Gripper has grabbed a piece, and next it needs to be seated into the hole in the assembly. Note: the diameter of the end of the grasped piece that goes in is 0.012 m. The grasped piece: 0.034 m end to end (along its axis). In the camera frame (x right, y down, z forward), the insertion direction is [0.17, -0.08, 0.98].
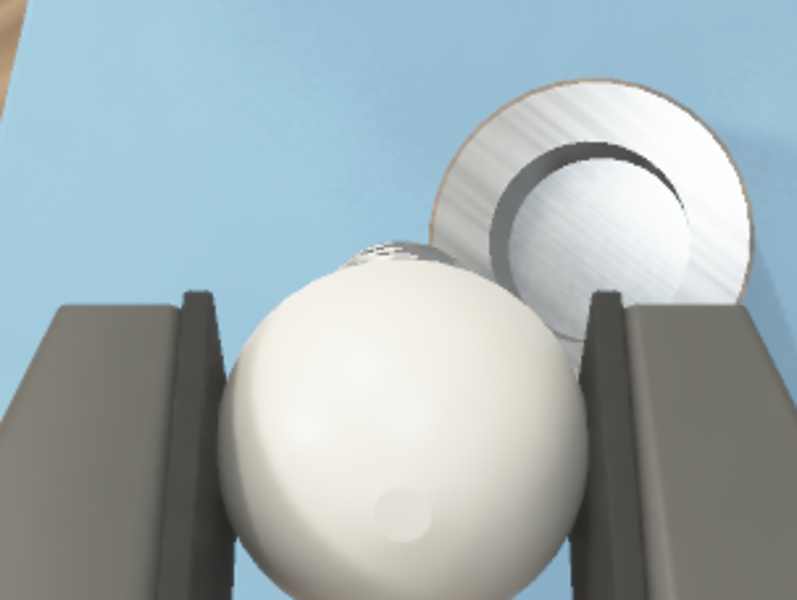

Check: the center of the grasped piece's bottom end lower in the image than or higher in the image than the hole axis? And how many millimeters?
Lower, 5.5 mm
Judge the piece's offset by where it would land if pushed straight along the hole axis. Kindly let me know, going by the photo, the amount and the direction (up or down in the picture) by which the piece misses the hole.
Down, 5.5 mm
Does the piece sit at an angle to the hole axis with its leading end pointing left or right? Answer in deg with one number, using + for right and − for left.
-10
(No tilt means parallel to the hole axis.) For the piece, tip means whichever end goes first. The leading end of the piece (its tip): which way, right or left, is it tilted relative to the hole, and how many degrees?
Left, 10°
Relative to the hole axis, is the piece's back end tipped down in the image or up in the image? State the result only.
Down
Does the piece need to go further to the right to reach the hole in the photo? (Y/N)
Y
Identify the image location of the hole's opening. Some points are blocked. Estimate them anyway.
[588, 242]
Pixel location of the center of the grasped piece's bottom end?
[402, 325]
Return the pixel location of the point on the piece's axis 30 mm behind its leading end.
[402, 482]
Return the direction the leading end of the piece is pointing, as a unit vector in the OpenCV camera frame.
[0.00, -0.34, 0.94]
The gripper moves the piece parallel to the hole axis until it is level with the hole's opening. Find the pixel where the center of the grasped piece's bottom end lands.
[411, 325]
